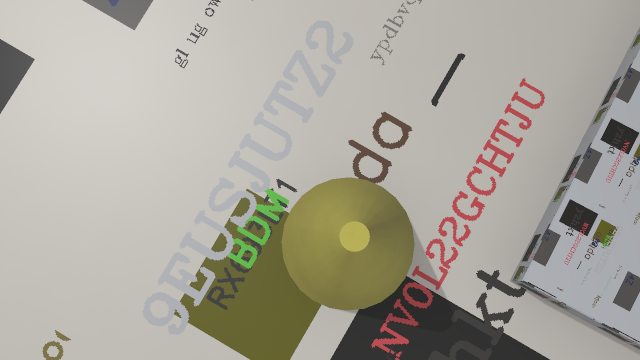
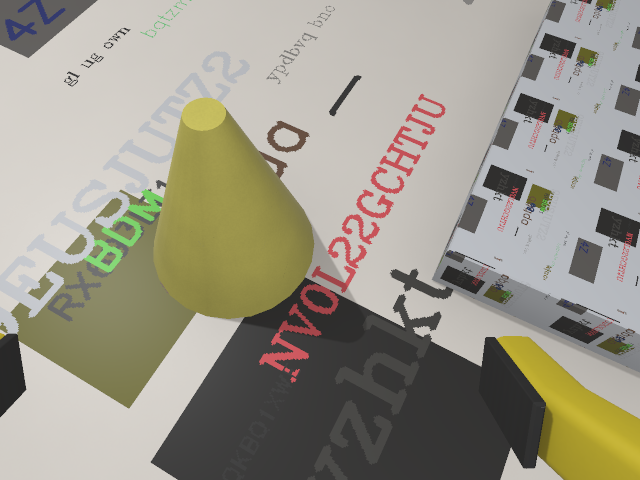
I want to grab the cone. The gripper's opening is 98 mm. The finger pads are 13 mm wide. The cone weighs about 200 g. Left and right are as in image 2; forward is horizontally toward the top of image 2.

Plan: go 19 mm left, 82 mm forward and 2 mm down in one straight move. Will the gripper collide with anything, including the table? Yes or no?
No
